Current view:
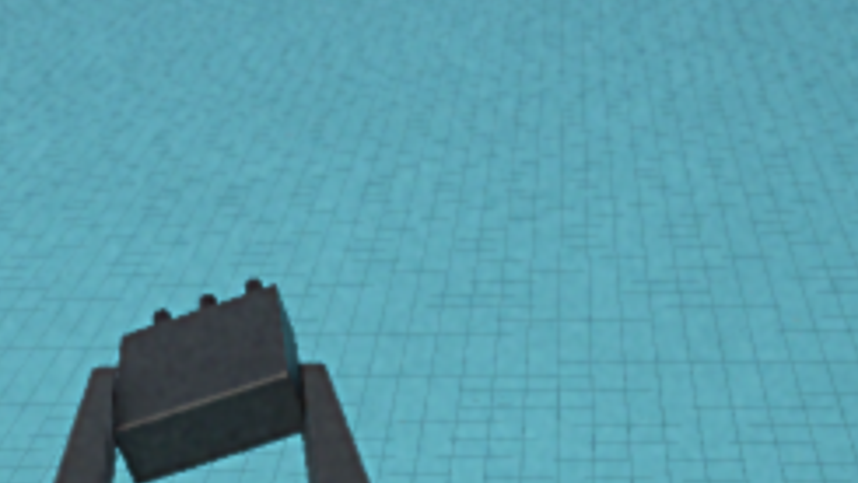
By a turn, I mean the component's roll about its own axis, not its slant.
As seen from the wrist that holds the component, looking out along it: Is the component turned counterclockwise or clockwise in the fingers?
counterclockwise
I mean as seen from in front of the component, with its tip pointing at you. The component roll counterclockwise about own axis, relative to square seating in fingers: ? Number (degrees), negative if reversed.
-19
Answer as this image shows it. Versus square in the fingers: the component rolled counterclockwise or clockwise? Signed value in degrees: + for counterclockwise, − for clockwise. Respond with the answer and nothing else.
+19
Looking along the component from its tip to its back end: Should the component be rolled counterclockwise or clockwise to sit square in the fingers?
counterclockwise
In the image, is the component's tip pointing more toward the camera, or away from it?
away
